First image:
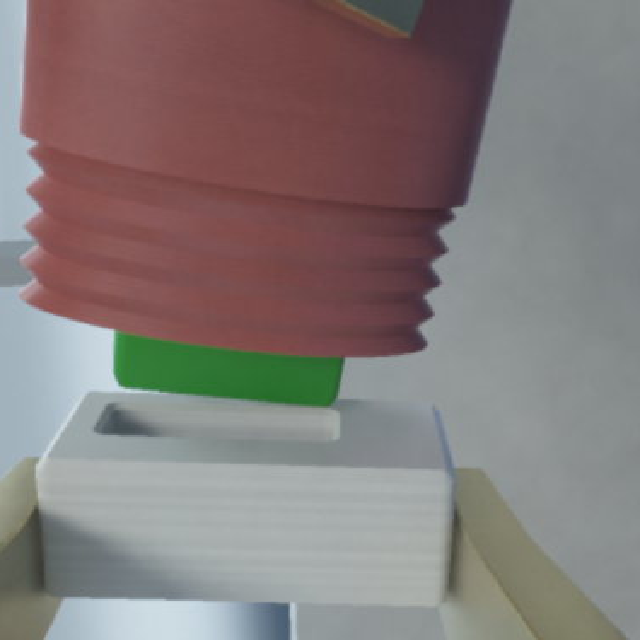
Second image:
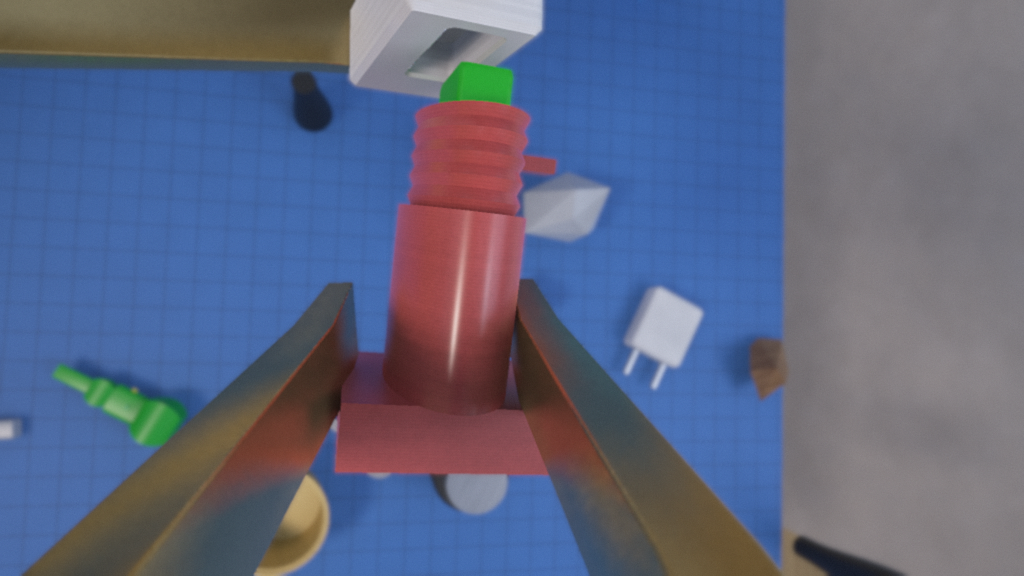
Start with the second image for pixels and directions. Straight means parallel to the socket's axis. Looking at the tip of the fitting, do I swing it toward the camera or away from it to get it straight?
Away
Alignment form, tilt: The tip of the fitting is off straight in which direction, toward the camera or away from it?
The tip is off straight by 7° toward the camera.
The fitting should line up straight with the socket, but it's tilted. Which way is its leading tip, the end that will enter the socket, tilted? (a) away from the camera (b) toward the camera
b
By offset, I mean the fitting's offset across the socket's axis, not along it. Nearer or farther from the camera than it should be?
farther
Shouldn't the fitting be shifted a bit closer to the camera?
Yes
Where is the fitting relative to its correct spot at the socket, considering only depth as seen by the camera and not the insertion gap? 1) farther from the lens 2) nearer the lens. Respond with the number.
1
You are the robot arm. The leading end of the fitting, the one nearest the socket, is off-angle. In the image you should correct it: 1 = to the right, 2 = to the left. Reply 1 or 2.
2
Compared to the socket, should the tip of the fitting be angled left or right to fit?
Left.
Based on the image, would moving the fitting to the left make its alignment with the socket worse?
No
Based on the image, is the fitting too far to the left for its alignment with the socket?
No
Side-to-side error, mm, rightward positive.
4.3 mm
